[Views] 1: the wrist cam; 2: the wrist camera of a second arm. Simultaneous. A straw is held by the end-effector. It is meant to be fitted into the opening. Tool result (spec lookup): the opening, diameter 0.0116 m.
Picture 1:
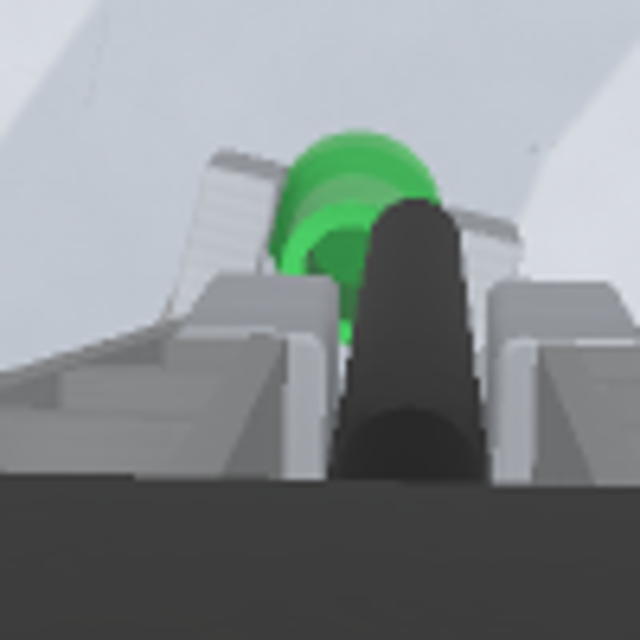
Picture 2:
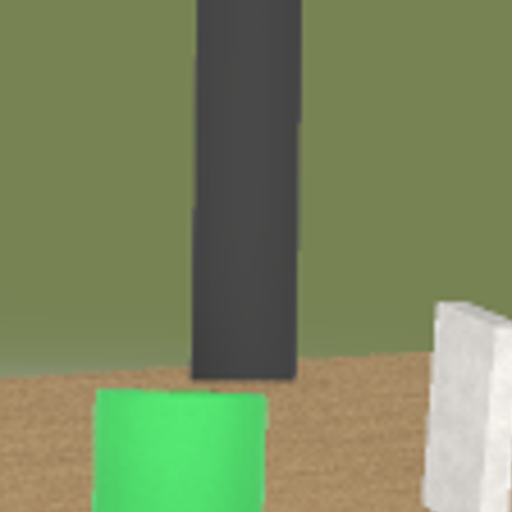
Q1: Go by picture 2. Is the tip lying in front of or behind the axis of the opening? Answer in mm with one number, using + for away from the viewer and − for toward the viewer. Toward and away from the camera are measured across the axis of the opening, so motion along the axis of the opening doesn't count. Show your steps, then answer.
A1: Tip at [243, 381], opening at [181, 391]
Gap along the axis ≈ 1.1 mm
Pushed straight in, it lands at [242, 392]
Its miss has a component of 0.6 px away from the viewer
Scale that way ≈ 0.11 px/mm
Offset = 0.6 / 0.11 = 5.5 mm
Answer: 5.5

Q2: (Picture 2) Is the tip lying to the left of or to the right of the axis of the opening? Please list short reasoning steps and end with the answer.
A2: Tip at [243, 381], opening at [181, 391]
Gap along the axis ≈ 1.1 mm
Pushed straight in, it lands at [242, 392]
Its miss has a component of 61.5 px to the right
Scale that way ≈ 9.87 px/mm
Offset = 61.5 / 9.87 = 6.2 mm
Answer: right
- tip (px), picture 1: [414, 242]
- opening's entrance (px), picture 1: [351, 274]
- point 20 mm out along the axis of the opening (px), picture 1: [348, 300]
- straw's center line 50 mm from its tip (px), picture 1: [413, 309]
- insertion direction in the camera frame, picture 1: [-0.03, -0.09, 1.00]
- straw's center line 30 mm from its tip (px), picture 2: [248, 88]
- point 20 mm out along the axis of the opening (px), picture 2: [187, 189]
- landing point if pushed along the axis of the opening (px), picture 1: [414, 241]
